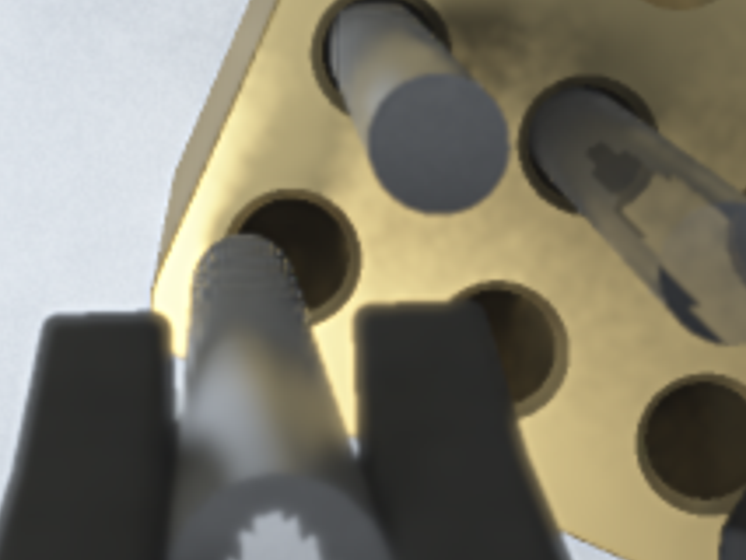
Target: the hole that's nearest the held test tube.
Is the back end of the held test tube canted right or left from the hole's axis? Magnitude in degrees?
right, 1°
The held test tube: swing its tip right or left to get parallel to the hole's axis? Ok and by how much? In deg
right, 1°
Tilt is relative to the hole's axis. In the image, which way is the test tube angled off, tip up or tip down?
Tip down
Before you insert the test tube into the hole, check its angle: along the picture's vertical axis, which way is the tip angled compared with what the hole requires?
Down
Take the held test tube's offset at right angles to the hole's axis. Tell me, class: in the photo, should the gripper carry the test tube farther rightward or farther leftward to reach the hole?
It should carry it farther rightward.
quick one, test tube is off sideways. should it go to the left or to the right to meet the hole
to the right
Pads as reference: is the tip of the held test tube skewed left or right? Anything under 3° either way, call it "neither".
neither
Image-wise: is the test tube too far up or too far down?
Too far down
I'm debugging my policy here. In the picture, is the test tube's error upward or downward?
Downward
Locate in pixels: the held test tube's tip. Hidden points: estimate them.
[243, 286]
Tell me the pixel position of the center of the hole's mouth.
[291, 258]
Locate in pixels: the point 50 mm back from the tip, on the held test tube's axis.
[254, 380]
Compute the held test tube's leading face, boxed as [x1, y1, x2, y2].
[195, 238, 290, 335]
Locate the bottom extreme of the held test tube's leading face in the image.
[243, 335]
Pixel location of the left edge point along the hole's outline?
[233, 258]
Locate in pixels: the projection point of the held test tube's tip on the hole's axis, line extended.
[293, 276]
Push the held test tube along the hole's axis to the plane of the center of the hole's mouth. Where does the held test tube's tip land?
[242, 268]
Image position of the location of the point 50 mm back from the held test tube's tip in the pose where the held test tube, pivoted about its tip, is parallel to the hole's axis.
[244, 452]
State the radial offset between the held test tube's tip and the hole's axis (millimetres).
5.4 mm
